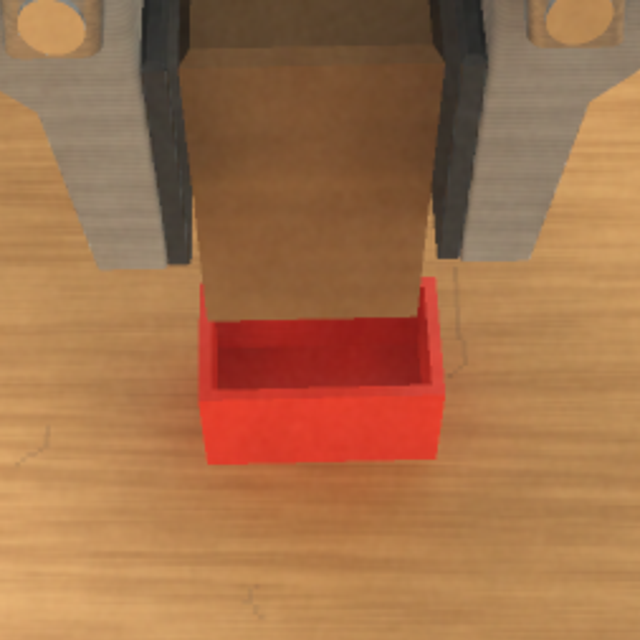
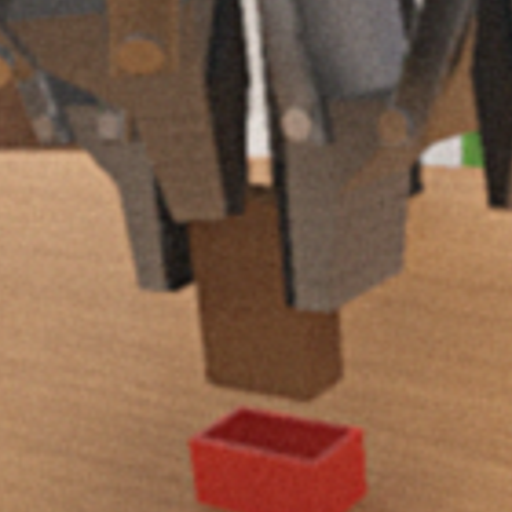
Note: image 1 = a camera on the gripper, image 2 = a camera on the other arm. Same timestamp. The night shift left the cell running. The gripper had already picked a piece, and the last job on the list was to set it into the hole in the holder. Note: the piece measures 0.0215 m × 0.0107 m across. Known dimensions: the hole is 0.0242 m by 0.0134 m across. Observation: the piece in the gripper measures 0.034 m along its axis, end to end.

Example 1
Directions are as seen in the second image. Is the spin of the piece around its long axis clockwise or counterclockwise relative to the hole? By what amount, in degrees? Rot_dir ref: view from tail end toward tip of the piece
0.0°
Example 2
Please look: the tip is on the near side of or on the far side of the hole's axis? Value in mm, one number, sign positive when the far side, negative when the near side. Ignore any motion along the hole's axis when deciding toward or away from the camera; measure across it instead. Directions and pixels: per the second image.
-0.5
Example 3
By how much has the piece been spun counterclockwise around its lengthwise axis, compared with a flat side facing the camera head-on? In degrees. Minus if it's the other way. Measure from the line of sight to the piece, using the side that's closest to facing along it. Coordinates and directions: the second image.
-35.9
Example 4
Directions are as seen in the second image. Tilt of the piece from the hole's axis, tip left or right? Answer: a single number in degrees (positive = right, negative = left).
0.1
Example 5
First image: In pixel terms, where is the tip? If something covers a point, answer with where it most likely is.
[310, 283]
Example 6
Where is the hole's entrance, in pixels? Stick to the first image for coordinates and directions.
[319, 337]
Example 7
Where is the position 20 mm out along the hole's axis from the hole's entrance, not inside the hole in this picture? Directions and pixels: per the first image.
[319, 211]
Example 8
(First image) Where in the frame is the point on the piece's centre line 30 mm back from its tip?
[310, 51]
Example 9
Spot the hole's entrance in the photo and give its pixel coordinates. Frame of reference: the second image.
[275, 433]
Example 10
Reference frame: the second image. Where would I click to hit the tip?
[275, 385]
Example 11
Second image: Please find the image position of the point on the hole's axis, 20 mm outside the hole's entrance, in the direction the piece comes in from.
[265, 326]
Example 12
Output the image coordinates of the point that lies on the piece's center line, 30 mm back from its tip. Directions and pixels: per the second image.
[259, 215]
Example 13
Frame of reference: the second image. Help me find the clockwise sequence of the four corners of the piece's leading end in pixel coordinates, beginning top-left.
[215, 386], [243, 369], [336, 384], [309, 403]
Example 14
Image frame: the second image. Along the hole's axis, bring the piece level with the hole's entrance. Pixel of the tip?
[279, 434]
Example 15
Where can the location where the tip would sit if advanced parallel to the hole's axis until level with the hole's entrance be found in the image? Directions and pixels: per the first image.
[311, 338]
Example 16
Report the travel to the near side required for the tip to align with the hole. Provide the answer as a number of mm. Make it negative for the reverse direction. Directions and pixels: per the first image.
-0.1
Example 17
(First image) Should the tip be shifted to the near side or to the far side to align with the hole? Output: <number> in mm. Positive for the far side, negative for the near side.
0.1
